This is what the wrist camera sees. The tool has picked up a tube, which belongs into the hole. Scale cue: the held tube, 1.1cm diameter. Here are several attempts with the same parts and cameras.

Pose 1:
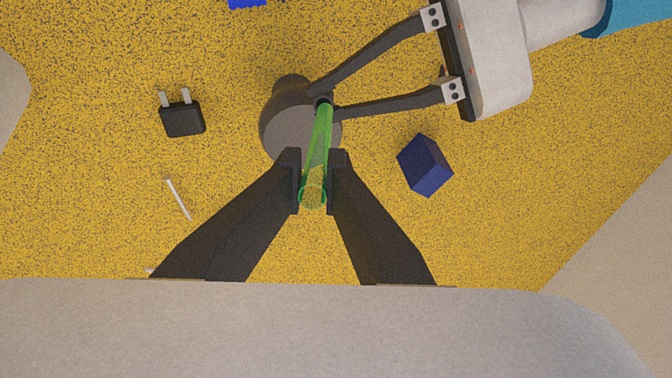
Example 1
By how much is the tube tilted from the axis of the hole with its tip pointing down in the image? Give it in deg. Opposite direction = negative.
0.0
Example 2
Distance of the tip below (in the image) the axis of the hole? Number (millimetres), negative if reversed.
0
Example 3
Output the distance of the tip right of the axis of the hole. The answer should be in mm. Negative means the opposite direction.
2
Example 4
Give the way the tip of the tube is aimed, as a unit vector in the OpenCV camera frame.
[0.01, -0.37, 0.93]
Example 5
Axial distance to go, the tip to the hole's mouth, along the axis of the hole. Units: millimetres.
Hard to tell from nearly end-on: about 0 to 23 mm. A side view would settle it.

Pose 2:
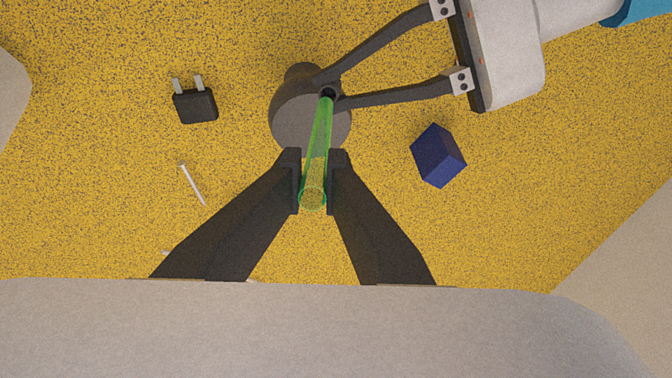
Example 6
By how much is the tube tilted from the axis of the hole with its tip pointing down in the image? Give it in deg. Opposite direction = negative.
-0.1
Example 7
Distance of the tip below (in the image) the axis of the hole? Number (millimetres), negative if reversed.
2
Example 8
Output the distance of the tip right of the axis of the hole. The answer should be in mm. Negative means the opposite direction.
0
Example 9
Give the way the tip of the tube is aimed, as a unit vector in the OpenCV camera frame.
[0.01, -0.40, 0.92]
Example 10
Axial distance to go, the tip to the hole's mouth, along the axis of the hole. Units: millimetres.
Hard to tell from nearly end-on: about 0 to 25 mm. A side view would settle it.

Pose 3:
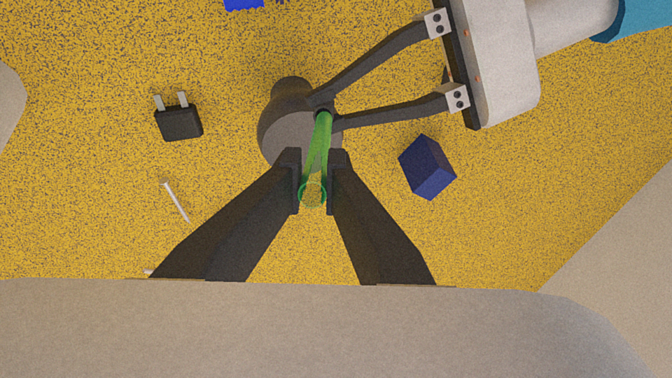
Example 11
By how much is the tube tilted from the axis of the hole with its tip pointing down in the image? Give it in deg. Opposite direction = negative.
4.4
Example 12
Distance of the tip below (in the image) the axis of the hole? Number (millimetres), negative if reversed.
1
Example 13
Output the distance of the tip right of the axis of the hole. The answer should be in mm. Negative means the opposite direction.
1
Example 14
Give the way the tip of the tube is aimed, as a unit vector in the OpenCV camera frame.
[0.01, -0.33, 0.95]
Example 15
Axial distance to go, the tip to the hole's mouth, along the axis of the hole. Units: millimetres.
Hard to tell from nearly end-on: about 0 to 9 mm. A side view would settle it.
